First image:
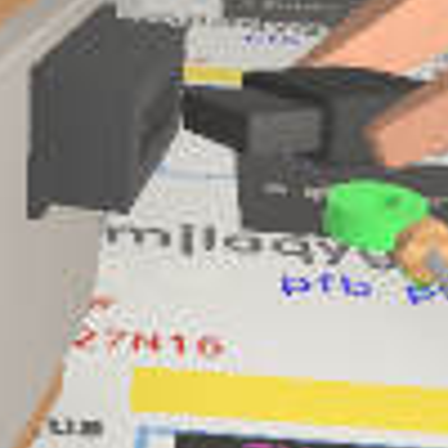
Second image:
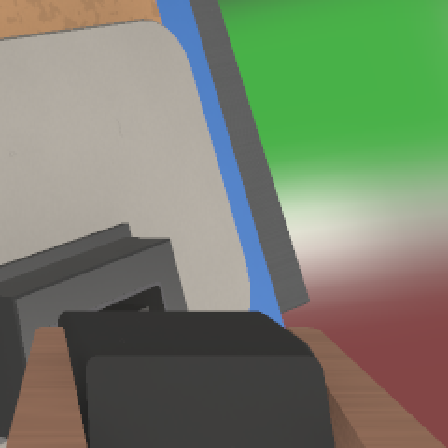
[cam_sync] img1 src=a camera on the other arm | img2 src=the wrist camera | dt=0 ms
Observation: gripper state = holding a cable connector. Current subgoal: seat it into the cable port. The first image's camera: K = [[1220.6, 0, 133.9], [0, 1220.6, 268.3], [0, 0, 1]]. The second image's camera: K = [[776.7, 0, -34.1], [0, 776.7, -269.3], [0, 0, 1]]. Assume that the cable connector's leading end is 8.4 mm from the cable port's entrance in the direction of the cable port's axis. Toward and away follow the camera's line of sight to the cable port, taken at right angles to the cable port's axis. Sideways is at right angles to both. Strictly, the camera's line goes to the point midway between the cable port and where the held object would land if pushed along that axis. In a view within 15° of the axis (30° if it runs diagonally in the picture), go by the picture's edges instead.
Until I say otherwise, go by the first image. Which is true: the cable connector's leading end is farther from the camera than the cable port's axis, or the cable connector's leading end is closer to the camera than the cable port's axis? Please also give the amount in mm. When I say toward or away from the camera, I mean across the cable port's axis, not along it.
0.0 mm
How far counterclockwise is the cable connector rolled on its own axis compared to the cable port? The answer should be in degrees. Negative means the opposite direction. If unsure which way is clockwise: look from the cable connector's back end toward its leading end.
-10
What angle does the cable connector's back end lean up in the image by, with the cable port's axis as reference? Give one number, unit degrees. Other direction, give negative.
11
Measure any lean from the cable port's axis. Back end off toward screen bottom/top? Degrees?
Toward screen top, 11°
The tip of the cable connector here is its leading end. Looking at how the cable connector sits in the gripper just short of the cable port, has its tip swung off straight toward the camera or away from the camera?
Its tip has swung 32° toward the camera.
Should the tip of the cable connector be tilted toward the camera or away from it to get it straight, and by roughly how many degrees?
Away from the camera, 32°
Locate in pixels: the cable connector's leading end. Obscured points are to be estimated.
(213, 122)
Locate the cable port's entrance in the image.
(160, 114)
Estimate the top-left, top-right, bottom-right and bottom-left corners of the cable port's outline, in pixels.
(178, 69), (175, 110), (140, 163), (143, 118)
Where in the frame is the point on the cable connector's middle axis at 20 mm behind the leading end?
(327, 113)
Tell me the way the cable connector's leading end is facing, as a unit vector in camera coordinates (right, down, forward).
[-0.94, 0.11, -0.33]
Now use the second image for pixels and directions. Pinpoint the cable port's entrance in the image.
(112, 331)
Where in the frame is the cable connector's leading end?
(148, 334)
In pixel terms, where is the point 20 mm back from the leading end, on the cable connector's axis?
(179, 373)
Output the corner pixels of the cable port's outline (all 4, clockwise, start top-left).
(49, 330), (158, 284), (170, 331), (59, 384)
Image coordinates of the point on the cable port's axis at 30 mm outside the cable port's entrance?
(257, 349)
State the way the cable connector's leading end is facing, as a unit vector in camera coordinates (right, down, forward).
[-0.01, 0.43, 0.90]
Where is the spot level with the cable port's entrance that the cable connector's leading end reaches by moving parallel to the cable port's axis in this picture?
(112, 329)
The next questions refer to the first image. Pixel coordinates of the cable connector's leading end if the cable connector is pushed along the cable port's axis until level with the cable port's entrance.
(160, 115)
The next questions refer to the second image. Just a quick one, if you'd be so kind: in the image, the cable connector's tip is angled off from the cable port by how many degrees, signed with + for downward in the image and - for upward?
-11°
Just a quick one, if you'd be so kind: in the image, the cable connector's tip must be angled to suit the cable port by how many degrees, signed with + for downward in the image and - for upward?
+11°
